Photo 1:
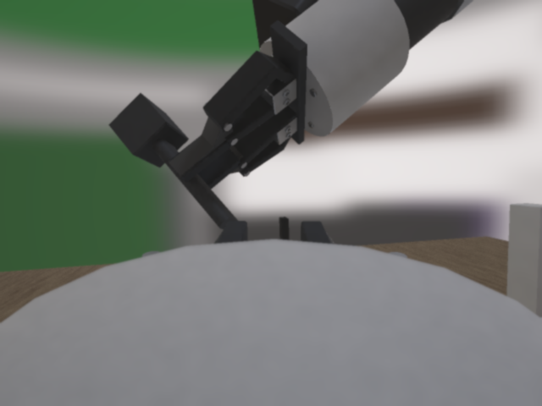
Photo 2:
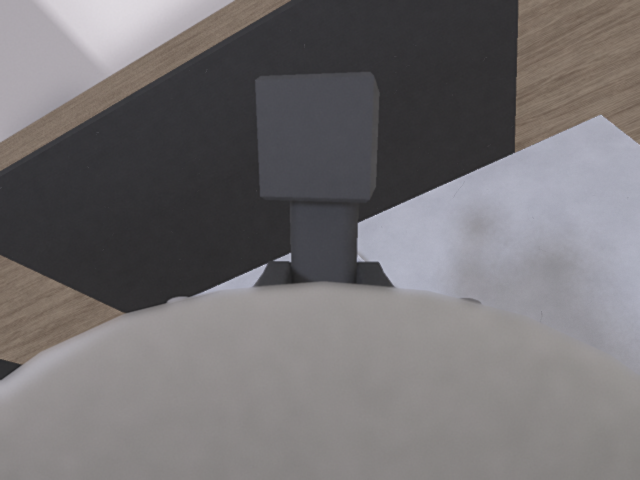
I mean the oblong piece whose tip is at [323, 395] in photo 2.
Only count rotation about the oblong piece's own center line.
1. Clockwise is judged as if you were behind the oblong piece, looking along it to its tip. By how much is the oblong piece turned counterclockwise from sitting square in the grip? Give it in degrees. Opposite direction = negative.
-10.8

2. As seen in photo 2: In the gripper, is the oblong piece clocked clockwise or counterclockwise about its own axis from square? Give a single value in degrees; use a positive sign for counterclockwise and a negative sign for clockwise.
-10.8

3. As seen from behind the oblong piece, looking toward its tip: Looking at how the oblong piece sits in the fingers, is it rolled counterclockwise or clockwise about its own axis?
clockwise

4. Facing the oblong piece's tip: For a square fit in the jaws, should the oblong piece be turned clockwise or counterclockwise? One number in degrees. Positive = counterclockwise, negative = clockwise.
-10.8
